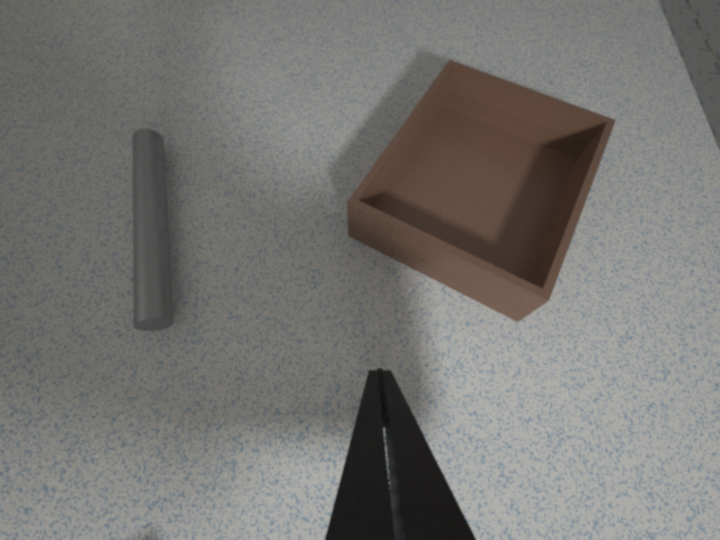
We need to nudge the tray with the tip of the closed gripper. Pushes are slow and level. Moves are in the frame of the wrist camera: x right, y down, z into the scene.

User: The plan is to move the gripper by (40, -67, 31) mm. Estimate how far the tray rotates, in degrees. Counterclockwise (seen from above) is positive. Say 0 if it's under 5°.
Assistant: 0

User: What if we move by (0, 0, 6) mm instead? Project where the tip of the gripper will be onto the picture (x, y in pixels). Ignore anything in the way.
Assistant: (378, 375)

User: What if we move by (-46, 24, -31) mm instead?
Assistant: (259, 469)

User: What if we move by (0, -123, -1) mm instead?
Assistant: (379, 110)
